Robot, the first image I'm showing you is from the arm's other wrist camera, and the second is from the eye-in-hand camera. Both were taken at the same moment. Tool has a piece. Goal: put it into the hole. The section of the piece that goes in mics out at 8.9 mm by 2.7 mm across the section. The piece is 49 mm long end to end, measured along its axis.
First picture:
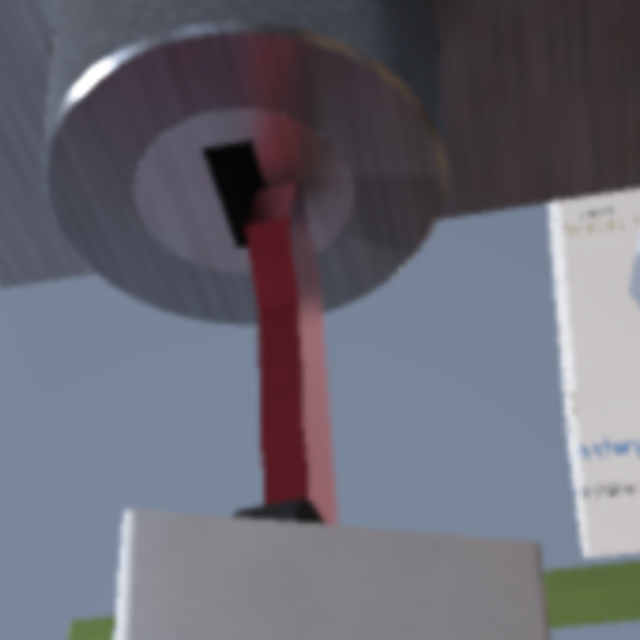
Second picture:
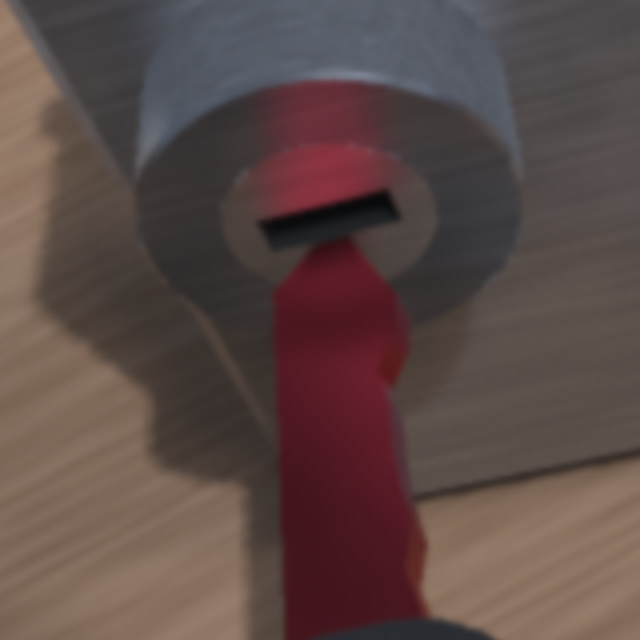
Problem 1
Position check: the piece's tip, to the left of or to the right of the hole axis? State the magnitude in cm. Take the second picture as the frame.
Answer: right, 0.05 cm
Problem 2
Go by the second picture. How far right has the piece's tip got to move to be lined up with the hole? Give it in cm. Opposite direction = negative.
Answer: -0.05
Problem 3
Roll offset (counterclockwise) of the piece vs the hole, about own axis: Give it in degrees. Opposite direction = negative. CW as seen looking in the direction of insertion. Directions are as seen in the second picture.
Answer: +3
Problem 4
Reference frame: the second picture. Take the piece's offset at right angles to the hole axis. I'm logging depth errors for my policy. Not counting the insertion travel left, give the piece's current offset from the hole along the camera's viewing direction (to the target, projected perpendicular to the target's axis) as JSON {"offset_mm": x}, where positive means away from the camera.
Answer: {"offset_mm": 2.5}
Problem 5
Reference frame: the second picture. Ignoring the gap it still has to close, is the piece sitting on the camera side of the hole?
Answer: No
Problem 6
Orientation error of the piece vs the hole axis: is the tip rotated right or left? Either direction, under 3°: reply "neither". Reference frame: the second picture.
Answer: neither
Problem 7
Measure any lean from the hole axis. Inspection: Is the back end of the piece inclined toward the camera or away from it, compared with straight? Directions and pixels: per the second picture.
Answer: The back end is inclined 3° away from the camera.
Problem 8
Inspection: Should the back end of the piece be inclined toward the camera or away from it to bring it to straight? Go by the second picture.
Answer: The back end should be inclined 3° toward the camera.
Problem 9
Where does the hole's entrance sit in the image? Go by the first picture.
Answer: (244, 196)
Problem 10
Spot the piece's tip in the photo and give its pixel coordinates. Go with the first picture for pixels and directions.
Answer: (281, 201)
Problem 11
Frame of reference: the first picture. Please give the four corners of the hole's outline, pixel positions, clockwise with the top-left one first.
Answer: (200, 147), (252, 138), (283, 241), (236, 249)
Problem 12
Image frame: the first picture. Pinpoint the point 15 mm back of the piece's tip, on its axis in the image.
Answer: (292, 381)
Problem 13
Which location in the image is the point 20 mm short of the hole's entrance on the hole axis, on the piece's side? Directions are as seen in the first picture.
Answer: (239, 443)
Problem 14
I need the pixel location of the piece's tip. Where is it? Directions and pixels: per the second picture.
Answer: (337, 252)
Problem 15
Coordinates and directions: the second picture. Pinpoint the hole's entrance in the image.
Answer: (329, 220)
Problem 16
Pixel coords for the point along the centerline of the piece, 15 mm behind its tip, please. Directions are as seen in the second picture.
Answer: (352, 447)
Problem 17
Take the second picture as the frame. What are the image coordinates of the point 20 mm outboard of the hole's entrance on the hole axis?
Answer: (341, 479)
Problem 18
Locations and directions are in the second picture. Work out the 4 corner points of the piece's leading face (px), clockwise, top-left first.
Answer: (312, 246), (348, 235), (362, 258), (327, 268)
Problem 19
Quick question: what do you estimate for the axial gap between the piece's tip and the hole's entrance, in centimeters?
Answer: 0.07 cm
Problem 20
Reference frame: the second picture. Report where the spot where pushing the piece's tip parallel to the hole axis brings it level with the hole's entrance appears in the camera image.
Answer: (337, 244)
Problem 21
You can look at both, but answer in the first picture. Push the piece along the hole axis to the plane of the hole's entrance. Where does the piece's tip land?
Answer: (281, 192)
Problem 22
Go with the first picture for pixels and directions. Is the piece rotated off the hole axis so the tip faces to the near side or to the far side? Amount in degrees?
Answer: far side, 1°
